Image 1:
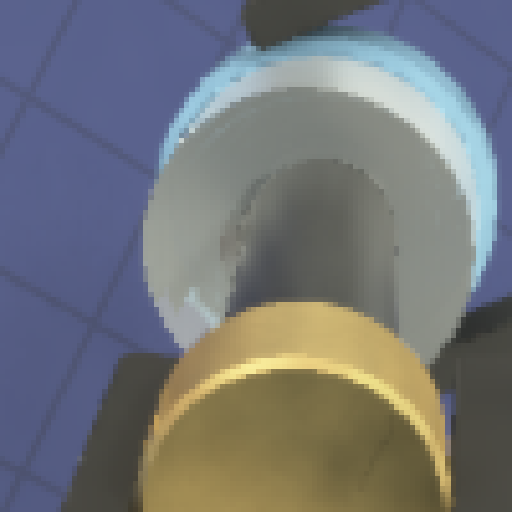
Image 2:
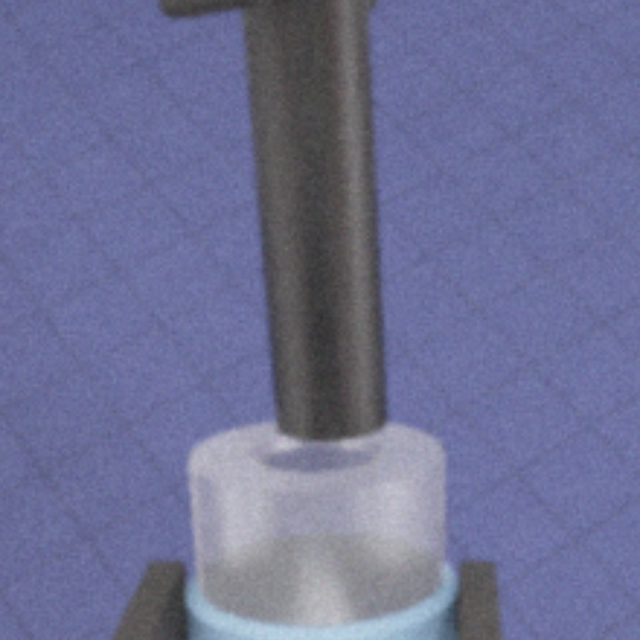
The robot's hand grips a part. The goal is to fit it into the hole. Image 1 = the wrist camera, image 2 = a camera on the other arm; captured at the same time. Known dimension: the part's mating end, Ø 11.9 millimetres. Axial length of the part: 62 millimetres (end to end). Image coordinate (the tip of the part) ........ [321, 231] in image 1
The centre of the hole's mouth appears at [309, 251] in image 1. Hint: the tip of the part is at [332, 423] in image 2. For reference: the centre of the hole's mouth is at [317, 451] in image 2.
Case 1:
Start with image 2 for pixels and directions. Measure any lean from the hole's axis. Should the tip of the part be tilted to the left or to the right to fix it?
The tip should be tilted to the left.

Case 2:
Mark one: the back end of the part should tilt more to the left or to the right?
right

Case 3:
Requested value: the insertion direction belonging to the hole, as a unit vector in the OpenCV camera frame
[0.01, 0.94, 0.34]

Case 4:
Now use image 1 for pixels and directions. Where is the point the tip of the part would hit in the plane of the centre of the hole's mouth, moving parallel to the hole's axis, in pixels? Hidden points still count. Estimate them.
[325, 220]

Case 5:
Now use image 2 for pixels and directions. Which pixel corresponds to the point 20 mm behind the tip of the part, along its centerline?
[319, 232]

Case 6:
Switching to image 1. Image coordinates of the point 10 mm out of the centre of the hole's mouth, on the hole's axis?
[298, 283]

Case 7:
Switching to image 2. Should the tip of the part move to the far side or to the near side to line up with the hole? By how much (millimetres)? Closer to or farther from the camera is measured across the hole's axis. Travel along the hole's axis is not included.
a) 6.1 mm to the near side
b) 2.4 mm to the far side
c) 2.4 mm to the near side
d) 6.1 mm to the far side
b

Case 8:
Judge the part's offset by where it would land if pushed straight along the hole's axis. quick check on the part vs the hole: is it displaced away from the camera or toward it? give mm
toward the camera, 2.4 mm

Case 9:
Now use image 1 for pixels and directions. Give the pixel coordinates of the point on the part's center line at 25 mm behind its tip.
[313, 318]

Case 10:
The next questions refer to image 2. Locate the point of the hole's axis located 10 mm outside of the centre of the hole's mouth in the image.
[313, 360]

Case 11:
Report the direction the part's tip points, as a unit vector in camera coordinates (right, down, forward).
[0.03, 0.92, 0.39]

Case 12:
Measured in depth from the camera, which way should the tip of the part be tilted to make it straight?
Toward the camera

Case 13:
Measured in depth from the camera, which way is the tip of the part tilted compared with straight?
Away from the camera

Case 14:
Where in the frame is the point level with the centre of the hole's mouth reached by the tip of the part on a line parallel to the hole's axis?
[333, 457]
